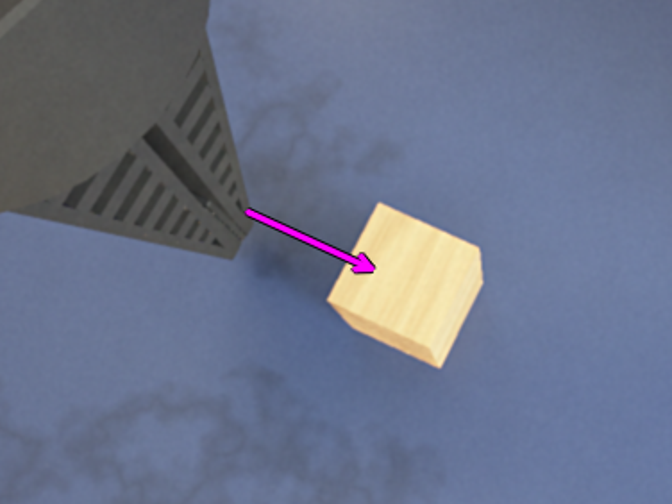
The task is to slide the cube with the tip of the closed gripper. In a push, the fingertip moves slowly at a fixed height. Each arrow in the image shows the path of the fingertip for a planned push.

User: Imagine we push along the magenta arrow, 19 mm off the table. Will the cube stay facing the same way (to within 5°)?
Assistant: Yes.
